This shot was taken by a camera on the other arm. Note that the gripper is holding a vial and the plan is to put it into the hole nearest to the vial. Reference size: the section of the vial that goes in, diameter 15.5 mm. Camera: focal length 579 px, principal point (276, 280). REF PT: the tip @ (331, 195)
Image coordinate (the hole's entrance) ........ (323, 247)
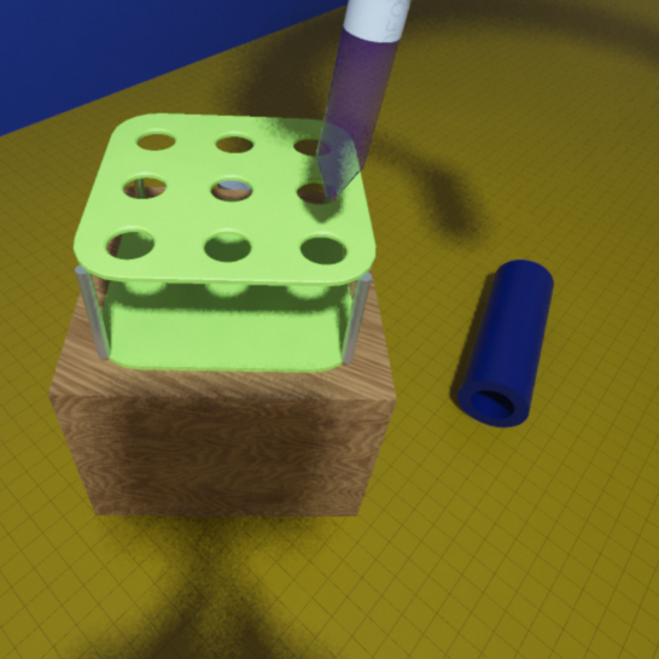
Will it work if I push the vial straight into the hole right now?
No. Swing the vial's upper end 5° left, pivoting on its tip. Then push it straight in.

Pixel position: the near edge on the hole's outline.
(321, 263)

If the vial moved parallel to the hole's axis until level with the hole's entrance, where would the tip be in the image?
(324, 246)

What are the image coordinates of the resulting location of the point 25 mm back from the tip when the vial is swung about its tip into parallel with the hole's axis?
(341, 127)

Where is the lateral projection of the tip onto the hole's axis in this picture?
(331, 196)
